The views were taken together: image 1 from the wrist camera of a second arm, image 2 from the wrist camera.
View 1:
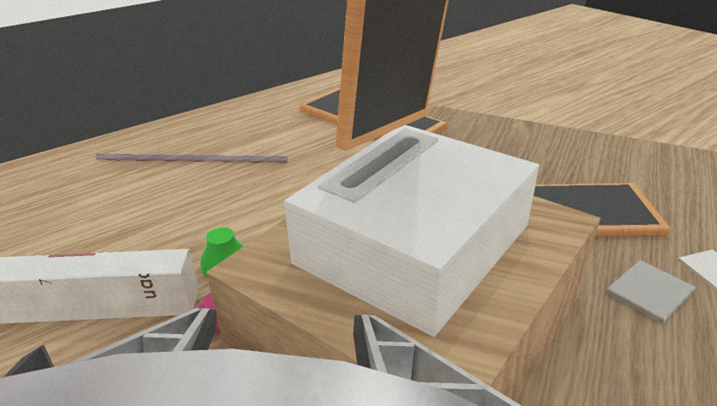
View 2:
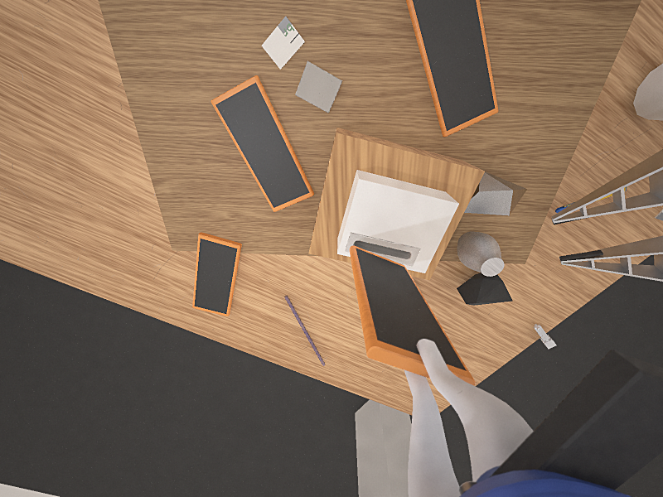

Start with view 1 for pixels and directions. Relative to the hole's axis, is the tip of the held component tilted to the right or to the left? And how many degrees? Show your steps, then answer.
Tip at (383, 129)
50 mm back along its center line: (399, 17)
If it were straight, that would be at (383, 14)
The difference has a component of 15.1 px to the right
At about 2.57 px/mm, that's 15.1 / 2.57 = 5.9 mm
Its rear end leans asin(5.9 / 50) = 7° that way, so its tip points to the left
Final answer: Left, 7°

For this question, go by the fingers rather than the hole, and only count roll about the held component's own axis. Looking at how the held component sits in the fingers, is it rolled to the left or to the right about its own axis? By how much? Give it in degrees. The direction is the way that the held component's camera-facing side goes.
Left, 1°

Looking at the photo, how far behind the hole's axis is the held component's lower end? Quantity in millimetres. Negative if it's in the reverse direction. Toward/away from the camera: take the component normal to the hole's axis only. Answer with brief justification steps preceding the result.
View 1: tip at (383, 129), hole at (382, 159)
View 2: tip at (377, 258), hole at (382, 250)
Let g be the gap along the axis, d the offset away from view 1's camera, and s the offset to the right in view 1
s ≈ 0.3 mm
In view 1 it looks 13.4 mm out along the axis: 0.87 g + 0.49 d = 13.4
In view 2 it looks -6.1 mm across the axis (right is positive): -1.0 d - 0.05 s = -6.1
Solving: g = 12.0 mm, d = 6.1 mm
Final answer: 6.1

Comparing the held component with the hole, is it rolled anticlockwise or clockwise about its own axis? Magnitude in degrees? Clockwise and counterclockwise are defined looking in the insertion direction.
Clockwise, 9°

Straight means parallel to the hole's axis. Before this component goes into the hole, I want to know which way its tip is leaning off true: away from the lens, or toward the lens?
Away from the lens

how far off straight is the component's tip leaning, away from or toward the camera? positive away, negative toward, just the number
+4°

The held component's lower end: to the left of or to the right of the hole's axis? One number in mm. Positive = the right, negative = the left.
0.3

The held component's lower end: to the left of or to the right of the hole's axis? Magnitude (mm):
Right, 0.3 mm
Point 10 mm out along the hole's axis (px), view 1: (382, 139)
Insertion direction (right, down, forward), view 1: [0.02, 0.83, 0.56]
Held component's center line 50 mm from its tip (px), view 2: (388, 286)
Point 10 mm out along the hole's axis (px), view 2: (384, 255)
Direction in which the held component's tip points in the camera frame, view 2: [0.00, -0.36, 0.93]
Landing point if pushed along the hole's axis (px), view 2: (376, 252)
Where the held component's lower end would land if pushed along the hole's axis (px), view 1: (382, 153)

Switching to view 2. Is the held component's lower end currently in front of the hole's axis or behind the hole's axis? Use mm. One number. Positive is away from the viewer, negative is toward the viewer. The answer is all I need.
0.1

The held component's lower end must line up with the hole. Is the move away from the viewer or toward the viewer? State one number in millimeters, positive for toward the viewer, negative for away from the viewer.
0.1

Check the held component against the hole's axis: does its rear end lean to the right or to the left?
Right

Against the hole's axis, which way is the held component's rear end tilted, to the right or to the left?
Right
